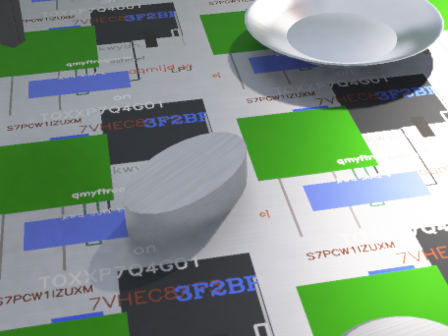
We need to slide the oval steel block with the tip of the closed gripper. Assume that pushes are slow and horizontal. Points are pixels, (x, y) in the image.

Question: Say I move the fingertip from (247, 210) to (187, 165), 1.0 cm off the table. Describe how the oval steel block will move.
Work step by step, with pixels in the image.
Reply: In the image, it goes mostly left.
The center of mass is at (188, 186).
The push's line passes above the center of mass.
Pushing left, above the center of mass, turns it counterclockwise.
Answer: It slides, and turns counterclockwise by about 45° (seen from above).
